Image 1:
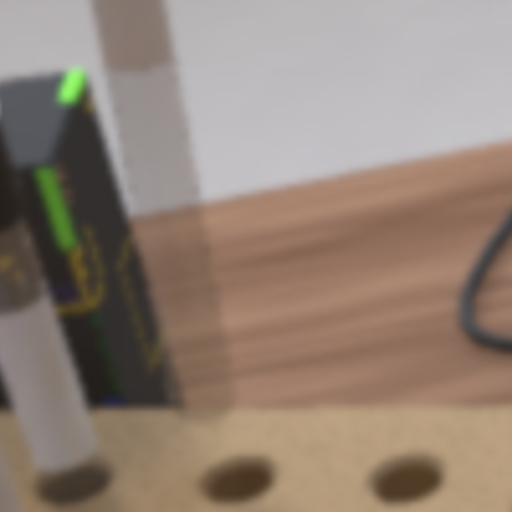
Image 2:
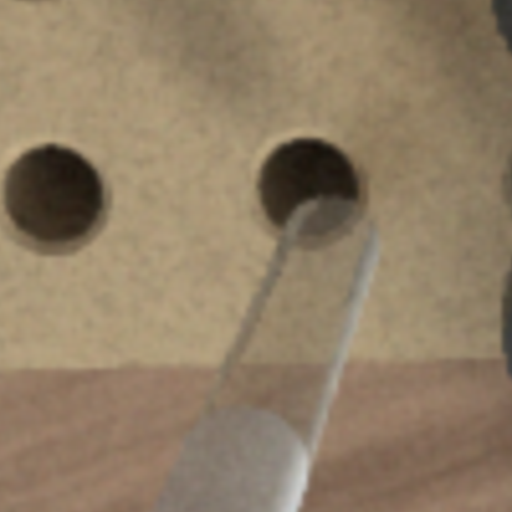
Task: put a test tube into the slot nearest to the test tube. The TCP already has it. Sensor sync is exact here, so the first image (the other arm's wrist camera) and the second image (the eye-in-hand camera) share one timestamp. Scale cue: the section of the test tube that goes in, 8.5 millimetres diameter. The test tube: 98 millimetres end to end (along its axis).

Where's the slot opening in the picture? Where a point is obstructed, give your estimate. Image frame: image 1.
(238, 479)
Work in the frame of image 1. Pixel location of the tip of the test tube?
(205, 408)
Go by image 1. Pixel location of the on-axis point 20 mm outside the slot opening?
(202, 353)
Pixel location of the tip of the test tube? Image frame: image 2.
(332, 240)
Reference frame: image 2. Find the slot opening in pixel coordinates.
(306, 189)
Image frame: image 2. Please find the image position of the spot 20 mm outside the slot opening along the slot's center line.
(285, 239)
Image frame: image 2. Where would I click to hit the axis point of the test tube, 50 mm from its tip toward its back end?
(240, 473)
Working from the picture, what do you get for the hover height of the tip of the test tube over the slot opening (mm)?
9.7 mm
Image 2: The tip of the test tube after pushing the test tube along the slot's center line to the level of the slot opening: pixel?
(340, 216)
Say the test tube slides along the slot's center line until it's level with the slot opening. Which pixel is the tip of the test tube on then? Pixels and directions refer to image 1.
(223, 468)
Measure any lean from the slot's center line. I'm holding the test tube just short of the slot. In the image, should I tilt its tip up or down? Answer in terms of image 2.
Down
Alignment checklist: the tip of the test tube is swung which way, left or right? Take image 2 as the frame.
right
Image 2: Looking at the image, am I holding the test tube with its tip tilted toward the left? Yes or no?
No
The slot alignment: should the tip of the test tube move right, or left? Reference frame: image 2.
left
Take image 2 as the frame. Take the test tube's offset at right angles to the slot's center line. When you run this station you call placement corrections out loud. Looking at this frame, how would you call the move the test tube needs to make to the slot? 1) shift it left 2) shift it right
1
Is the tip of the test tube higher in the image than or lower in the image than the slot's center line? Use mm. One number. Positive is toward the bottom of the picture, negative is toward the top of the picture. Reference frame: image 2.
2.5
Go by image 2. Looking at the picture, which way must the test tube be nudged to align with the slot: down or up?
Up
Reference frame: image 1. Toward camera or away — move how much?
3.6 mm toward the camera.
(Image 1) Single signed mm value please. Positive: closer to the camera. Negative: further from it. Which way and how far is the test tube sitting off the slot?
-3.6
